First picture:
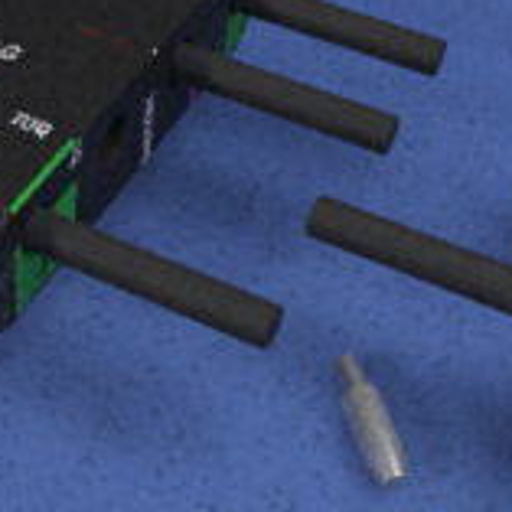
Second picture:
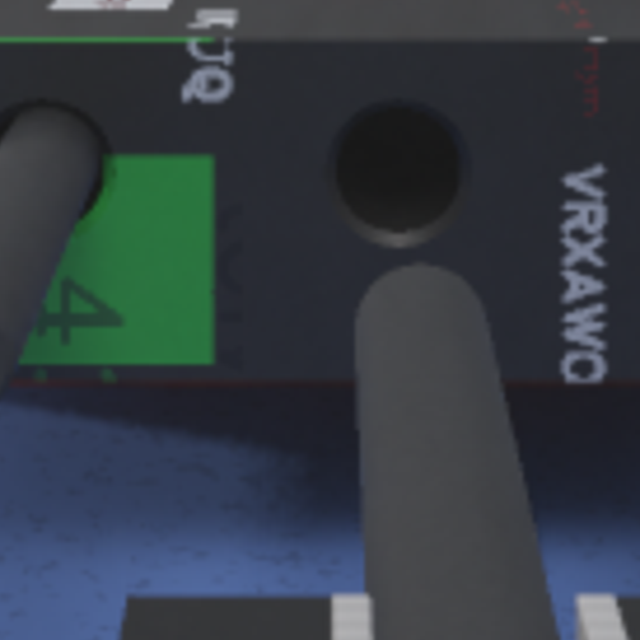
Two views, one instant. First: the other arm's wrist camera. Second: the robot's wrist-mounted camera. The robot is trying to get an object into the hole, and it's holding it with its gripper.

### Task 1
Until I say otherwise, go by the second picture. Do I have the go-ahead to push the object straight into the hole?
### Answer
Yes. It's lined up and straight, so slide it straight in.
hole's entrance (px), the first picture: (114, 139)
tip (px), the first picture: (313, 214)
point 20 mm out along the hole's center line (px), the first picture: (191, 169)
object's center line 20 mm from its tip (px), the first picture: (399, 247)
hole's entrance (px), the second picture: (398, 172)
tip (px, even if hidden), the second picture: (420, 328)
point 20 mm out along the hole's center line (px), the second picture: (406, 227)
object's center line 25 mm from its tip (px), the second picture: (437, 450)
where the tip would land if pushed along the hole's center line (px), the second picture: (398, 169)
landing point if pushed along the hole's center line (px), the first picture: (114, 138)
